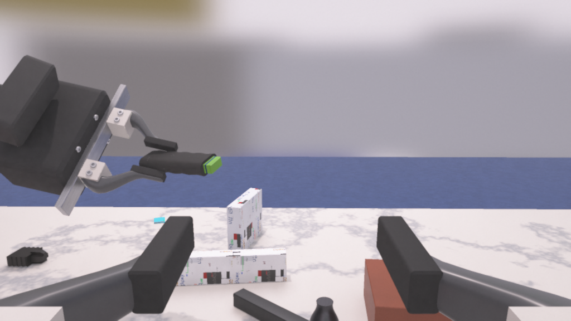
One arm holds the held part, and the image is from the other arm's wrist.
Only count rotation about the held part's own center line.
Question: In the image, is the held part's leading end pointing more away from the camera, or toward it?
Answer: toward
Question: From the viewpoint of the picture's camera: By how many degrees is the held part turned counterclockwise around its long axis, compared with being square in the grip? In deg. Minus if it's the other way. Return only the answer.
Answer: -32
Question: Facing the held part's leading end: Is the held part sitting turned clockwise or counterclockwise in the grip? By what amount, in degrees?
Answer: 32° clockwise
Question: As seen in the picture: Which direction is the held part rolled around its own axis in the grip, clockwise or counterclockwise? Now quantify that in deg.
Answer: 32° clockwise
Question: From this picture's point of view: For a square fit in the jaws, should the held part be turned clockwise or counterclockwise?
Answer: counterclockwise
